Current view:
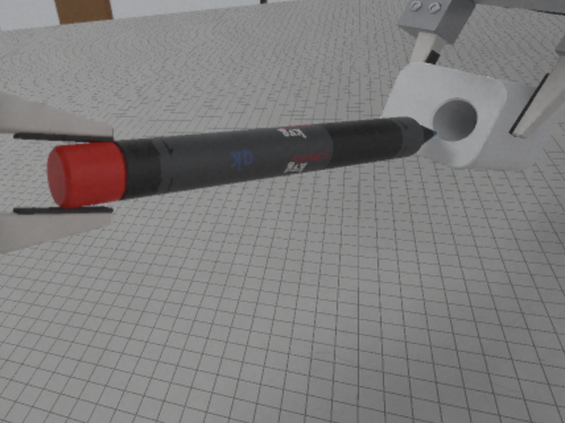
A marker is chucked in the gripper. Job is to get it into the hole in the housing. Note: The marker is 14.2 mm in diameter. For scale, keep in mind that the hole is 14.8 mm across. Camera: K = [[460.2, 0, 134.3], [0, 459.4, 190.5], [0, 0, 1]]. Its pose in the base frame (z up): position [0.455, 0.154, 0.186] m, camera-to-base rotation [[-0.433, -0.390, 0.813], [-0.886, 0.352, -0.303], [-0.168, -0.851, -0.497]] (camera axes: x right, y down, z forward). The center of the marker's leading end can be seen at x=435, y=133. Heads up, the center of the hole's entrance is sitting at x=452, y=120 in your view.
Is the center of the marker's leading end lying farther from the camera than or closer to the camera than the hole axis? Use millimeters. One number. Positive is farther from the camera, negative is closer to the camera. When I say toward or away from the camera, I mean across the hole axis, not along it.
5
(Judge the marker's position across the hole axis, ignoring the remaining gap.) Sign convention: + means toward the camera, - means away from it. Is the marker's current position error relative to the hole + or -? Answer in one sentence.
The error is -.
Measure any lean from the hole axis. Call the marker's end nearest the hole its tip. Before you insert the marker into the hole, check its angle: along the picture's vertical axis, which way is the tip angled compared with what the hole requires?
Up
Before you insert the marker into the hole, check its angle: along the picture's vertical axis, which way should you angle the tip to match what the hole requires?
Down
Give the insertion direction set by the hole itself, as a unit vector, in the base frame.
[0.00, -0.93, -0.38]
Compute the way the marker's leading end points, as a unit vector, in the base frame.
[0.04, -0.96, -0.27]
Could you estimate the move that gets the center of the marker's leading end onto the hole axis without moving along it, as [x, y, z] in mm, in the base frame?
[-4.0, -2.2, 5.4]
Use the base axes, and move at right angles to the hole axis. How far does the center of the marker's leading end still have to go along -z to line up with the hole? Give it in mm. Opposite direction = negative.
-5
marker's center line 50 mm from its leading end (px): x=344, y=144
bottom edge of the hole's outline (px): x=447, y=141
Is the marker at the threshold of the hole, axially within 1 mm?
yes
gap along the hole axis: 0 mm
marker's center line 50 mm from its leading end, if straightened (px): x=343, y=124
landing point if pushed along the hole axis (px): x=435, y=133
